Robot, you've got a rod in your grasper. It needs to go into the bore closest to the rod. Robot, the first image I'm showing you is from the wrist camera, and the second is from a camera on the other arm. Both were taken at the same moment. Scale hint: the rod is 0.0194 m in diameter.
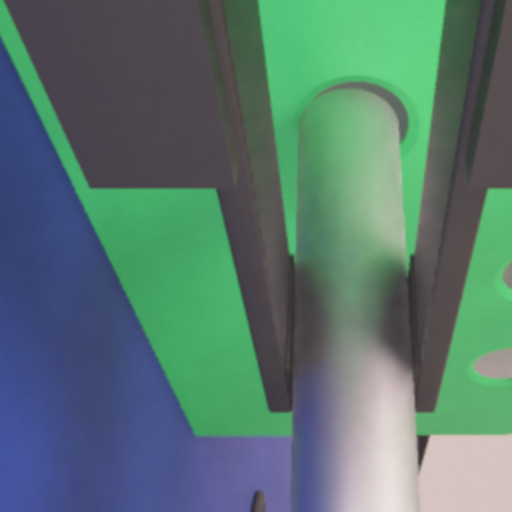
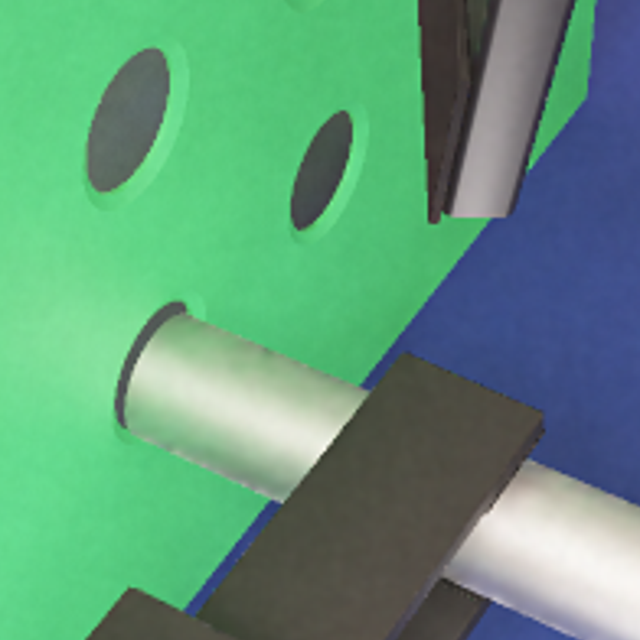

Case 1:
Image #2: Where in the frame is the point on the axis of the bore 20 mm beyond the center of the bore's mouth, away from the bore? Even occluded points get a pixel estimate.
(277, 421)
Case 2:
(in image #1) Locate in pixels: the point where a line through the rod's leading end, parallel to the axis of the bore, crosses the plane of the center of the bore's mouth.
(348, 129)
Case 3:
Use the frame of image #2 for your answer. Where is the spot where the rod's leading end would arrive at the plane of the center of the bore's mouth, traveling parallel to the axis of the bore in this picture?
(160, 374)
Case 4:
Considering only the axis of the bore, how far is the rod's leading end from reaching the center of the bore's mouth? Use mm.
0.3 mm
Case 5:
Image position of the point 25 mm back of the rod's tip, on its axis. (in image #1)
(350, 234)
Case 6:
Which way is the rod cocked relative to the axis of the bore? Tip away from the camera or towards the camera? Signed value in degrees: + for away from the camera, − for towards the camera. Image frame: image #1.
0
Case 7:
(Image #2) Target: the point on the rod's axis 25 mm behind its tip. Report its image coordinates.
(310, 440)
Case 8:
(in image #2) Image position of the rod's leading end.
(162, 375)
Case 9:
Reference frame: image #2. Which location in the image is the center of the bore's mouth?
(160, 367)
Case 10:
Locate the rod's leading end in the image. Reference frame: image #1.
(348, 130)
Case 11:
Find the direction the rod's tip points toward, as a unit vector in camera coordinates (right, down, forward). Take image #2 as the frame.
[-0.84, -0.34, 0.42]
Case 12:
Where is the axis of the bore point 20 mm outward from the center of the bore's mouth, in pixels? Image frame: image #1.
(357, 210)
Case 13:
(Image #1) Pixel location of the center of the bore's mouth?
(356, 129)
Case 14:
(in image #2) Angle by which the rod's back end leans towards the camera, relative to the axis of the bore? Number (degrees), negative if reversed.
0
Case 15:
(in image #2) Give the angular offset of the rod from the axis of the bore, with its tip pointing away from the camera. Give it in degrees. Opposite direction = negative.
0
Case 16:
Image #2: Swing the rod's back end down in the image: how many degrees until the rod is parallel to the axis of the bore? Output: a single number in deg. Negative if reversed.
1
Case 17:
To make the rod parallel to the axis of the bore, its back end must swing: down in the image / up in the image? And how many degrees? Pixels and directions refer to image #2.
1 degree down
